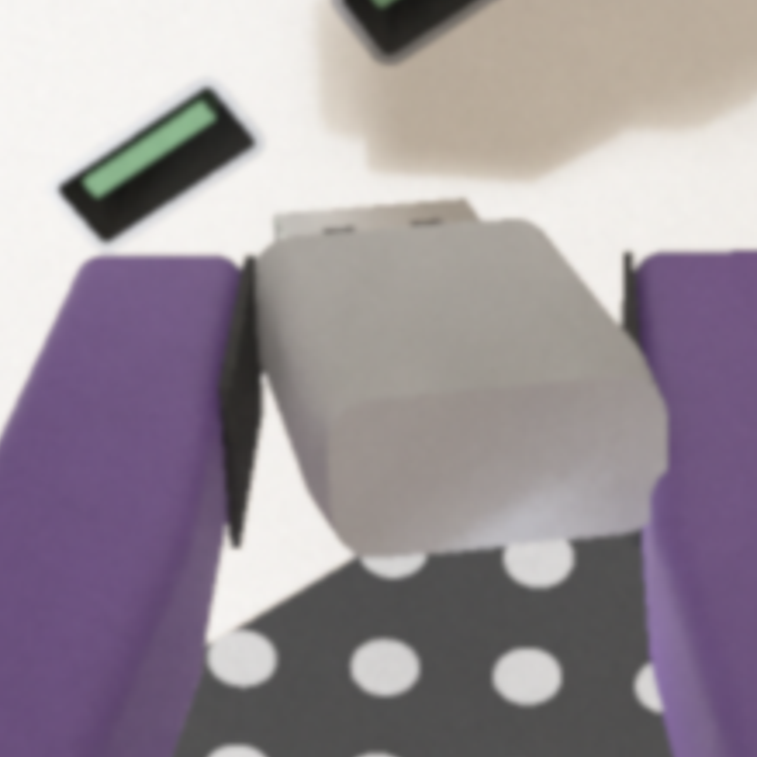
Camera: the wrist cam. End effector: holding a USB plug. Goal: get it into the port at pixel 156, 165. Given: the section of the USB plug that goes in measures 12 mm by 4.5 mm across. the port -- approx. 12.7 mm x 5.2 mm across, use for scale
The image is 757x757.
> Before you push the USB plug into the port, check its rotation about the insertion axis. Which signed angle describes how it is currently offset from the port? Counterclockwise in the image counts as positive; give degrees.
-34.7°
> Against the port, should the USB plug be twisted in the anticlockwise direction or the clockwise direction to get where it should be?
anticlockwise
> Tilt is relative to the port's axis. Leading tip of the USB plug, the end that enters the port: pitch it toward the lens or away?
Toward the lens
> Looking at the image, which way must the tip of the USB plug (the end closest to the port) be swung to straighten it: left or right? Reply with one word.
right
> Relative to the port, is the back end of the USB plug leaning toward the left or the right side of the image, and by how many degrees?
Toward the right side, 9.0 degrees
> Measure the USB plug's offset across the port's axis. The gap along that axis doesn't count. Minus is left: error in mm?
14 mm
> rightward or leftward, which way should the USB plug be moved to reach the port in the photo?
leftward
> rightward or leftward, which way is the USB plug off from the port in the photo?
rightward
